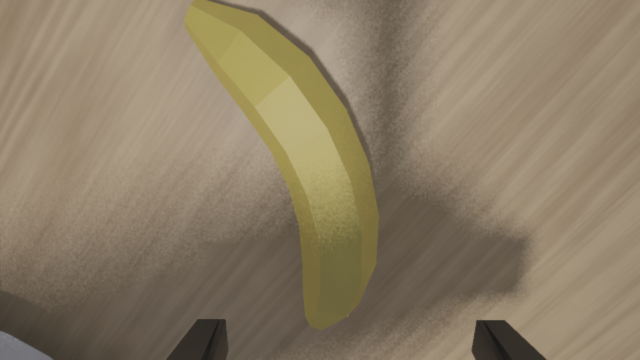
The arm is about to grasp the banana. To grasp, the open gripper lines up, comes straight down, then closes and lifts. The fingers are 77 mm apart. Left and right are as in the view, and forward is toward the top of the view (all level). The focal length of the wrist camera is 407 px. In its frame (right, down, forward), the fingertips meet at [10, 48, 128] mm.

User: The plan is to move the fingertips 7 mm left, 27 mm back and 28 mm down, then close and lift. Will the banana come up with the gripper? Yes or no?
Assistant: No
